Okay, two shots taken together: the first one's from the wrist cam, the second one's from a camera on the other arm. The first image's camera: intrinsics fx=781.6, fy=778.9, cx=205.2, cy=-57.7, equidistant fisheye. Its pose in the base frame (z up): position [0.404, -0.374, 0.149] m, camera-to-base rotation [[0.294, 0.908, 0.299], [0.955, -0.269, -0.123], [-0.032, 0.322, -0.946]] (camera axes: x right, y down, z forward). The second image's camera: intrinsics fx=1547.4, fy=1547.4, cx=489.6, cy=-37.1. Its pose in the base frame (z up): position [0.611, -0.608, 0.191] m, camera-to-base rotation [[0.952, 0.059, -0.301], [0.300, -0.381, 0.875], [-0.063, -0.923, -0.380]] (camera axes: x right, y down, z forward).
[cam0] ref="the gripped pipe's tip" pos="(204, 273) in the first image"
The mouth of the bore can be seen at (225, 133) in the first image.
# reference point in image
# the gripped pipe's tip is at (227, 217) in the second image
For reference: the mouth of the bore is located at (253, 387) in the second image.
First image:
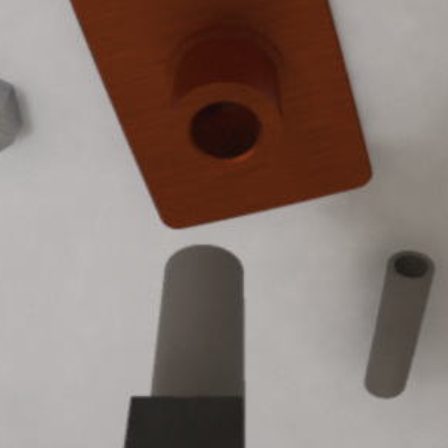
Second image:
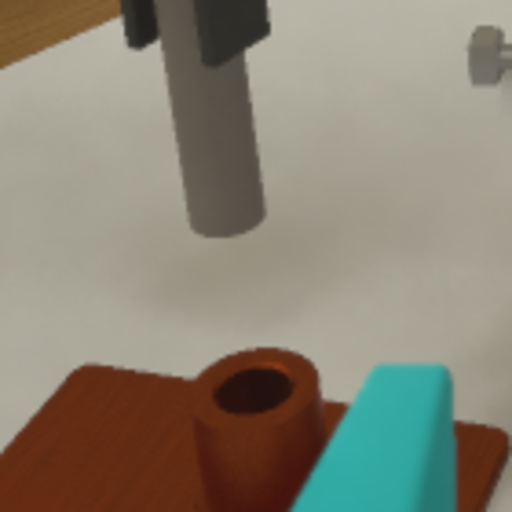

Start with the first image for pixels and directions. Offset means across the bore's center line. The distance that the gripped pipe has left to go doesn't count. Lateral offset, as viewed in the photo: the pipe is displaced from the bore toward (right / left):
Left

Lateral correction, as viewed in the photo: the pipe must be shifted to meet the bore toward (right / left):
Right

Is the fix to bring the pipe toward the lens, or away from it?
Toward the lens, 3.2 mm.

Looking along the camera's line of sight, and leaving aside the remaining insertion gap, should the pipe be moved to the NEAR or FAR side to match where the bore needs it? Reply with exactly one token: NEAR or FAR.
NEAR

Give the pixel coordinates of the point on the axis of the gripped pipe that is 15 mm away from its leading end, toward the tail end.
(200, 338)

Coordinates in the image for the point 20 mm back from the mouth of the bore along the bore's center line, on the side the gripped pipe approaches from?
(224, 191)

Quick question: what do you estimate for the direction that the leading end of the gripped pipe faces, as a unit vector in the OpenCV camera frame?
[0.03, -0.32, 0.95]

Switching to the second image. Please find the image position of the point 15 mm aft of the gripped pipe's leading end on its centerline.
(216, 140)

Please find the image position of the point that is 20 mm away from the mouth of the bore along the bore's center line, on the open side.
(240, 297)

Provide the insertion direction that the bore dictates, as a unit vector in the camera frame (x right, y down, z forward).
[0.06, 0.92, 0.38]

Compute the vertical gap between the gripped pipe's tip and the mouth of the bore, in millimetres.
39.3

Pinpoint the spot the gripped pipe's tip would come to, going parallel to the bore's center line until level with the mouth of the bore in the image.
(255, 402)

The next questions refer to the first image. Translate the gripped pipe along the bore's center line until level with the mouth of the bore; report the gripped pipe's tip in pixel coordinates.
(210, 145)
